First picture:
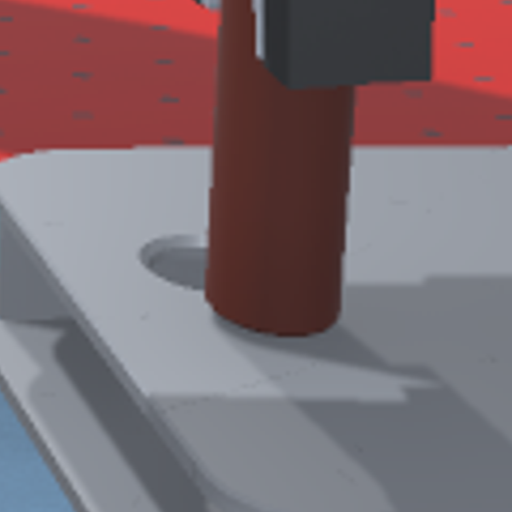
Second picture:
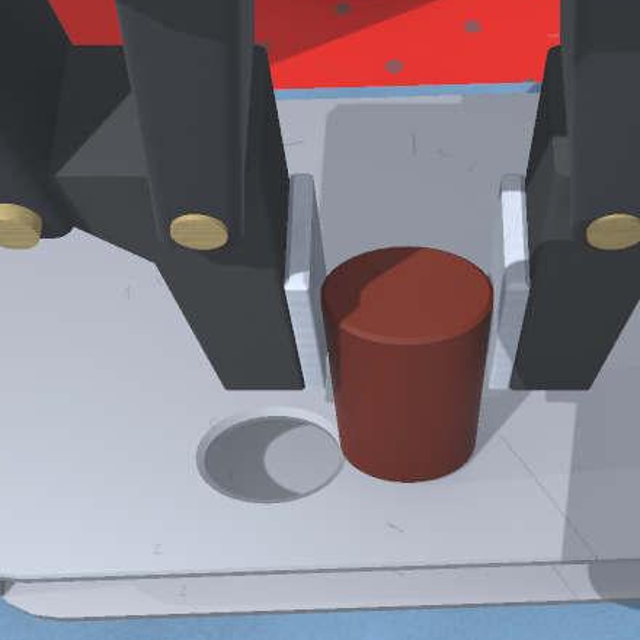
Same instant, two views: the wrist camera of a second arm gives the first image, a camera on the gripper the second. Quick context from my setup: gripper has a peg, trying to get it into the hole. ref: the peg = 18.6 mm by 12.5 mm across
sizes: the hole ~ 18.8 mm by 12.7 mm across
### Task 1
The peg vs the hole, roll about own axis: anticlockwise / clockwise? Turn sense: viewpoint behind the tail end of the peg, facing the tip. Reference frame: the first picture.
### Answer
Clockwise
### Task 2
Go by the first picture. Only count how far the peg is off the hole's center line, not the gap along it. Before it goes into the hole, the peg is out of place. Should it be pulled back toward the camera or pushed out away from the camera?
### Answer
Pushed out
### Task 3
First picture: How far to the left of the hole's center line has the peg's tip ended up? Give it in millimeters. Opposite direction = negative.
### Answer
-6
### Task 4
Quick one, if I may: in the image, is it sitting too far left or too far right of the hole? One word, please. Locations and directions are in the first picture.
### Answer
right
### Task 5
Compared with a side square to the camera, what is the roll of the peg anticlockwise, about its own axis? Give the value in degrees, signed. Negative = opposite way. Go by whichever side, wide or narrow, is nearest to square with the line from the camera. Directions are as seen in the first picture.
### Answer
15
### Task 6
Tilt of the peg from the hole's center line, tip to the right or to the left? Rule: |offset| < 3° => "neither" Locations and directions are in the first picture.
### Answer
neither
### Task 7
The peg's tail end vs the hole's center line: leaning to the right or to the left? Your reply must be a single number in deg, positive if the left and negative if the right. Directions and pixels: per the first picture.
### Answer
0
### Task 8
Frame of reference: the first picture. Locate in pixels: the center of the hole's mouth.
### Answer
(213, 263)
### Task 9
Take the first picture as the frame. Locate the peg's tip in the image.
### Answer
(271, 308)
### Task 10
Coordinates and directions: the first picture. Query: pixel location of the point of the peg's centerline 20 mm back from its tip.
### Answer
(284, 100)
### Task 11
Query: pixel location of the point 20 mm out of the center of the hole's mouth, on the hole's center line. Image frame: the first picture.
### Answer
(224, 66)
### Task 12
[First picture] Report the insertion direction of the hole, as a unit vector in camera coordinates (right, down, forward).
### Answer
[-0.08, 0.92, 0.40]
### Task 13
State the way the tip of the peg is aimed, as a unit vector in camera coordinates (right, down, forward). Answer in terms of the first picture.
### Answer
[-0.08, 0.92, 0.40]
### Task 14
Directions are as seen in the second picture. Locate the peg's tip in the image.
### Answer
(407, 442)
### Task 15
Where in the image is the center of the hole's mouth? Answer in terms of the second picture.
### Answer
(271, 453)
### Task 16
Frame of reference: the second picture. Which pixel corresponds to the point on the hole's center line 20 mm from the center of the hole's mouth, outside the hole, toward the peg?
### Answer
(253, 386)
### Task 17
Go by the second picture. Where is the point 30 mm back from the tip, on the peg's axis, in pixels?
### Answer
(407, 331)
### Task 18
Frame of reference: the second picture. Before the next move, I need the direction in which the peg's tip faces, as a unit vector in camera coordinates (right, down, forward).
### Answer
[0.00, 0.47, 0.88]
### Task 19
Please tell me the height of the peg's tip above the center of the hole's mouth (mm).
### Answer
1 mm
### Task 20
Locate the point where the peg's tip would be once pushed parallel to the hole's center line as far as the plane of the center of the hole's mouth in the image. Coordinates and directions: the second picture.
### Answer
(407, 445)
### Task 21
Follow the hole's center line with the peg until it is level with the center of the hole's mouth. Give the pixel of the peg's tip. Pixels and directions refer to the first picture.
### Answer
(271, 320)
